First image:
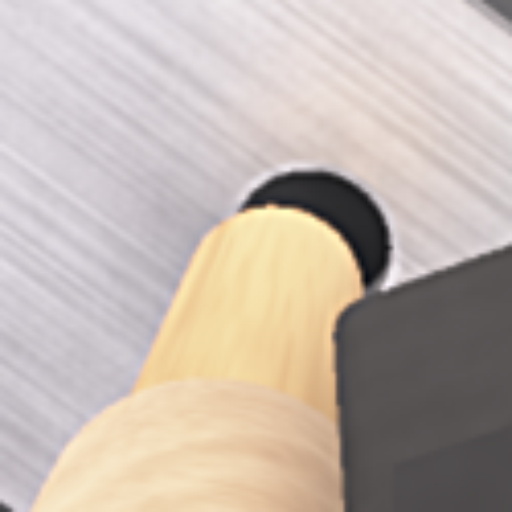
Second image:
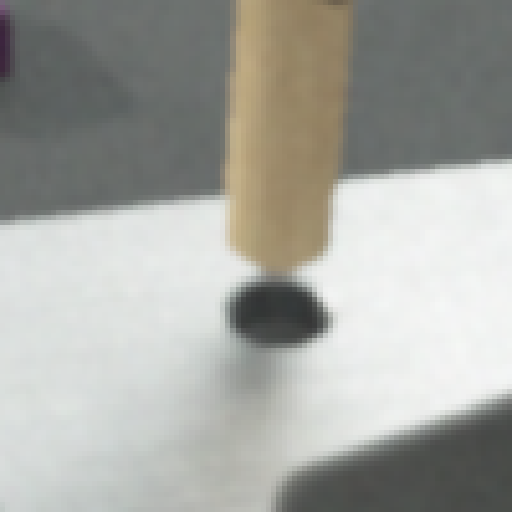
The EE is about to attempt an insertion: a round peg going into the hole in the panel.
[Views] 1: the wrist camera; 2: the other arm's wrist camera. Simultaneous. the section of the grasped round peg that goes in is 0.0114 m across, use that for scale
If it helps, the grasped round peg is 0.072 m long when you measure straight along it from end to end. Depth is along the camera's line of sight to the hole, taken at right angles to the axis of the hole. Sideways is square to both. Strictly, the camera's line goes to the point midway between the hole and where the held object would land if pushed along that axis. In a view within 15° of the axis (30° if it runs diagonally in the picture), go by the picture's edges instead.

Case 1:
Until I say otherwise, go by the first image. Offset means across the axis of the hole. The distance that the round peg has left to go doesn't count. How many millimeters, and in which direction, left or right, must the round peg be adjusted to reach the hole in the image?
1 mm, right

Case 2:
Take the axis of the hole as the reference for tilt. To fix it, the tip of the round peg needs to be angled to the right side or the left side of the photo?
It needs to be angled to the right side.

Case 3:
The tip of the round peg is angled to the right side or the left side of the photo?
It is angled to the left side.

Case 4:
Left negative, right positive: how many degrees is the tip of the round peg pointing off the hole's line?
-3.2°

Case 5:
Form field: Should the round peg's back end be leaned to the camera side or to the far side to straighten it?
The back end should be leaned 3.6° to the far side.
